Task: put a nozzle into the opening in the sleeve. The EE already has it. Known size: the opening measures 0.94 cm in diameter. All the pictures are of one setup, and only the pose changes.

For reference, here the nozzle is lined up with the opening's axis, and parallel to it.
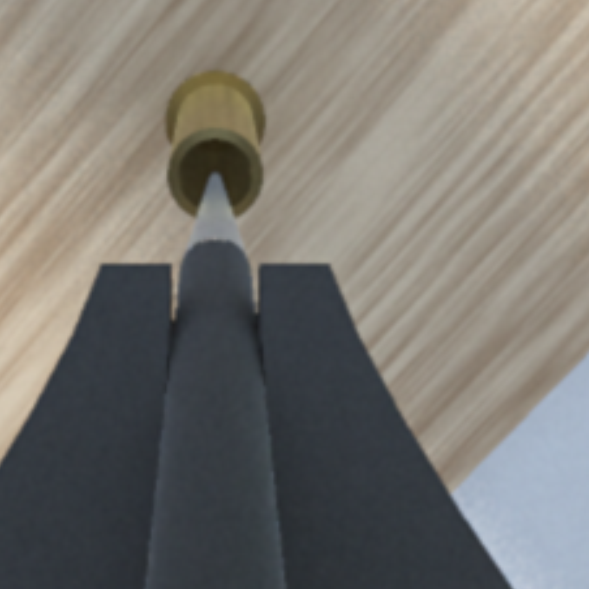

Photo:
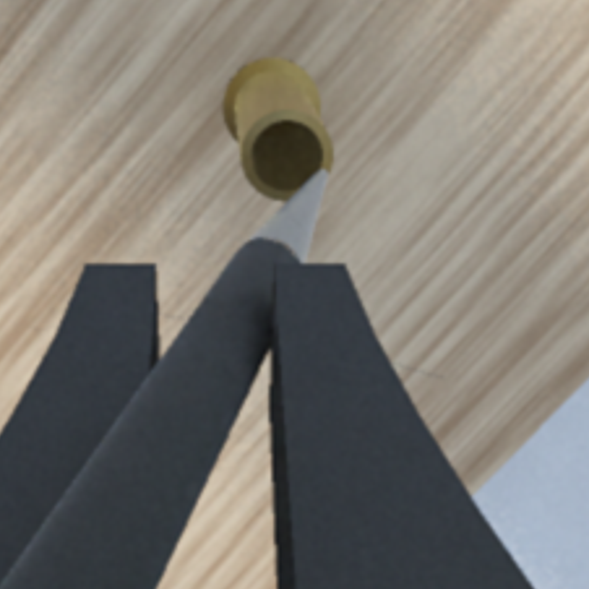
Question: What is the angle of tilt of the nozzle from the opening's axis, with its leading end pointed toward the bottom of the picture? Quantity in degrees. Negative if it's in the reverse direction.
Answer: -0.7
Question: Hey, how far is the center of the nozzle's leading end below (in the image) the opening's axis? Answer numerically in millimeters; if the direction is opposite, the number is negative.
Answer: 0.7
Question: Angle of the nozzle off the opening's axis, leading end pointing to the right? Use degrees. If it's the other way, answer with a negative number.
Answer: 11.4
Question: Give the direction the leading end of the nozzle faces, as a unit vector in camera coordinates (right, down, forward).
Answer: [0.20, -0.27, 0.94]
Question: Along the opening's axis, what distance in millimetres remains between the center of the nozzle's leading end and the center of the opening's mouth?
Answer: Hard to tell when looking along the axis: about 0 to 17 mm. A look from the side would help.

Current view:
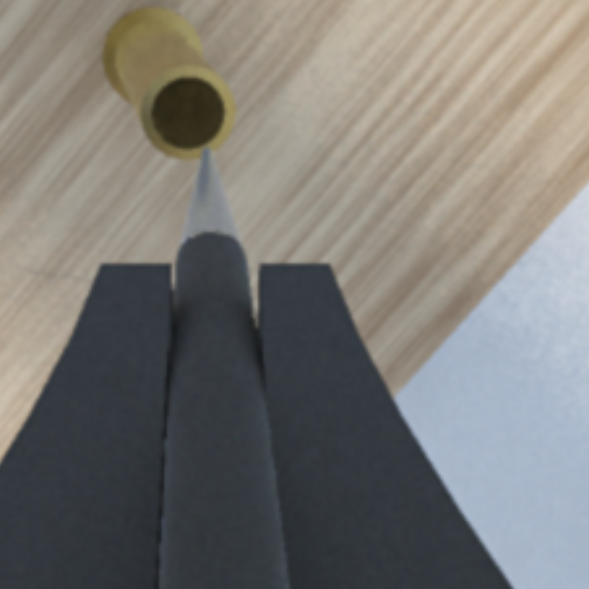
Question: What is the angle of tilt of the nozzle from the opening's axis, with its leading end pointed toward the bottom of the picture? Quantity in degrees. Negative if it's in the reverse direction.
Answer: -0.1
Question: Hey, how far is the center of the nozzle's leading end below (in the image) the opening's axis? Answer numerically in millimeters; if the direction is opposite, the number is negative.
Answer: 3.7
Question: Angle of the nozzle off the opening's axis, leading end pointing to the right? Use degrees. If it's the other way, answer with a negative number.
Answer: 7.6
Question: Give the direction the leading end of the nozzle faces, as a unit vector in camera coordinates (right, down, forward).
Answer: [-0.02, -0.31, 0.95]
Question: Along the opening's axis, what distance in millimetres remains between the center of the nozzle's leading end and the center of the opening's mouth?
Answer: Hard to tell when looking along the axis: about 0 to 14 mm. A look from the side would help.

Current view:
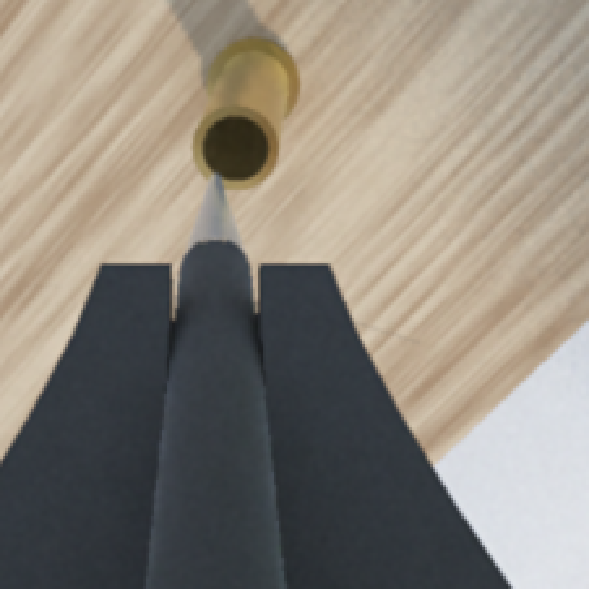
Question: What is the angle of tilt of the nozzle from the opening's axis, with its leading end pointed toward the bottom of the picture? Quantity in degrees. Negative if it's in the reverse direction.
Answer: 4.3
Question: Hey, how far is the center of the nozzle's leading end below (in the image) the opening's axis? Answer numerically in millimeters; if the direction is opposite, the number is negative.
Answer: -1.0
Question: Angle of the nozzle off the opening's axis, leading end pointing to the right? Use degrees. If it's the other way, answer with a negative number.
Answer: -4.8
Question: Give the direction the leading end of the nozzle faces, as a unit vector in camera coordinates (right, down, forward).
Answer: [0.00, -0.26, 0.97]
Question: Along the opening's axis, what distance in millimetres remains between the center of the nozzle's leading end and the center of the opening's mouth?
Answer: Hard to tell when looking along the axis: about 10 to 28 mm. A look from the side would help.

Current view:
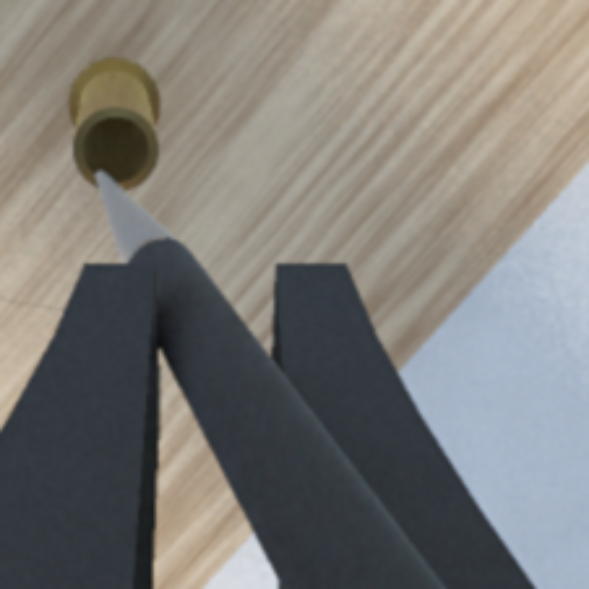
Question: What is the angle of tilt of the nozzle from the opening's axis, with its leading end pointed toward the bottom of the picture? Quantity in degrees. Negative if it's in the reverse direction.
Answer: -0.3
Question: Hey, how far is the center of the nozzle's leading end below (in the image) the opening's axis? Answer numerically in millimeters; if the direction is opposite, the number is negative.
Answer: -0.8
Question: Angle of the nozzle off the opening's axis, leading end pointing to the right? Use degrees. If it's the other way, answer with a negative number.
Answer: -7.5
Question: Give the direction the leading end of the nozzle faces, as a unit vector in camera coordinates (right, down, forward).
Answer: [-0.21, -0.26, 0.94]
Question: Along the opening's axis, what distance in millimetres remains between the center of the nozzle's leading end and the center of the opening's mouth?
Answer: Hard to tell when looking along the axis: about 13 to 32 mm. A look from the side would help.

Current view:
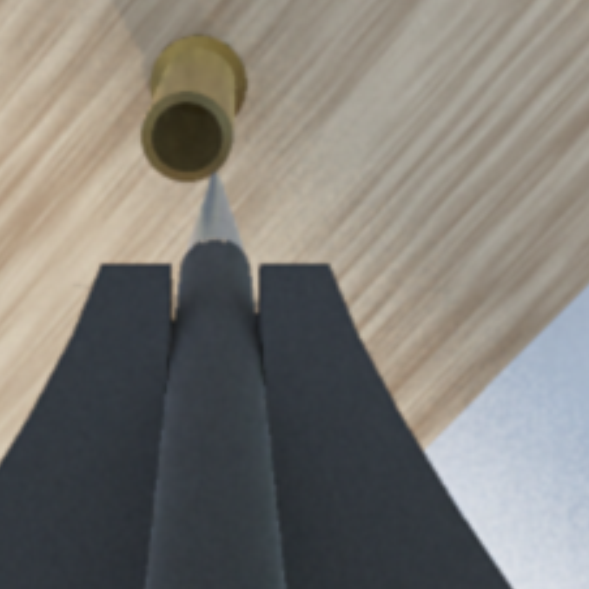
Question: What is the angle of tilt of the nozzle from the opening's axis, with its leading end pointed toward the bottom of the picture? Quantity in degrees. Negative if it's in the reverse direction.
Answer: 1.8
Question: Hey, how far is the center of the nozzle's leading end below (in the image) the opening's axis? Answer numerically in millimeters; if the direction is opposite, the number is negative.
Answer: 3.2
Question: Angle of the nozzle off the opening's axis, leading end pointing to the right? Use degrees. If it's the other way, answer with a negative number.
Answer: -1.2
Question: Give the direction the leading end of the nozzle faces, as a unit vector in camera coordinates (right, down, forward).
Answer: [0.00, -0.26, 0.97]
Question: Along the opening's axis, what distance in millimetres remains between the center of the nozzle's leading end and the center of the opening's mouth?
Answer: Hard to tell when looking along the axis: about 1 to 18 mm. A look from the side would help.

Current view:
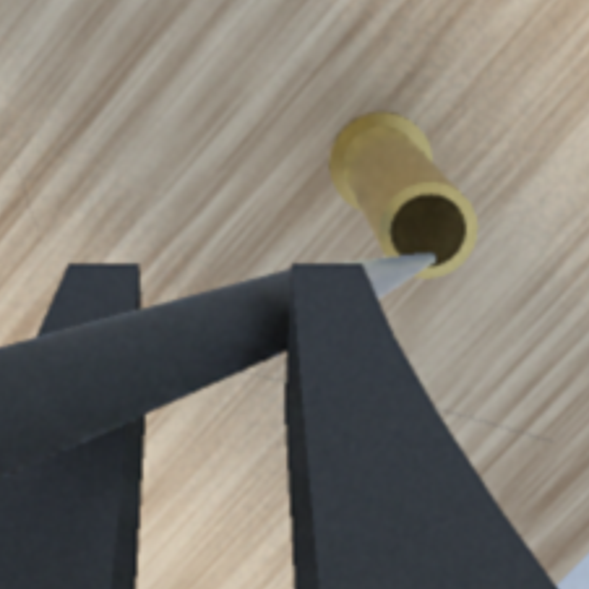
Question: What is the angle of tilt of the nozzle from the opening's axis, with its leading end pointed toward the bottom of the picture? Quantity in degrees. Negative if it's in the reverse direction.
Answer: 8.8
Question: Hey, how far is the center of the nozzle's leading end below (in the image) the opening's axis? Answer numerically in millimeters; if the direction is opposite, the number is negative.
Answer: 2.9
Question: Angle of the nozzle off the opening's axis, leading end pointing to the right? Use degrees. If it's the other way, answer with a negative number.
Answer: 23.4
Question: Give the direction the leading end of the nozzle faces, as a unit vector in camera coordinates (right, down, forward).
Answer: [0.40, -0.09, 0.91]
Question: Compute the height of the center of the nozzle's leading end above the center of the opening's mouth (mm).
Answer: 2.2 mm

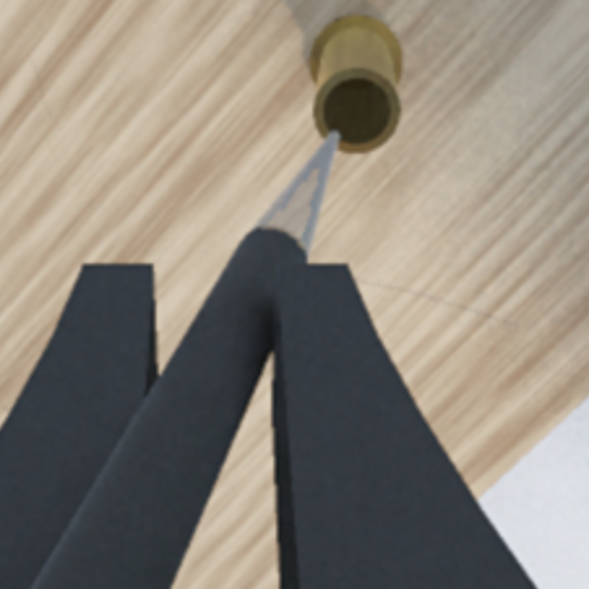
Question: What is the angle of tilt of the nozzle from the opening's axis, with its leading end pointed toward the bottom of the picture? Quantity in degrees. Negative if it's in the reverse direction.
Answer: -2.8
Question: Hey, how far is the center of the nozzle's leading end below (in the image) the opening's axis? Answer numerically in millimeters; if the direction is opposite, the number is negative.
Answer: -1.1
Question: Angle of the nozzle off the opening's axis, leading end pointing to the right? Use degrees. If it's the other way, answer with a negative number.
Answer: 6.4
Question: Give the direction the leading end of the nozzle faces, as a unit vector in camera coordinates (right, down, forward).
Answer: [0.22, -0.34, 0.91]
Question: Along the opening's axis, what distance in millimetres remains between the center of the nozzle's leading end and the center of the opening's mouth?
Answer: Hard to tell when looking along the axis: about 13 to 31 mm. A look from the side would help.
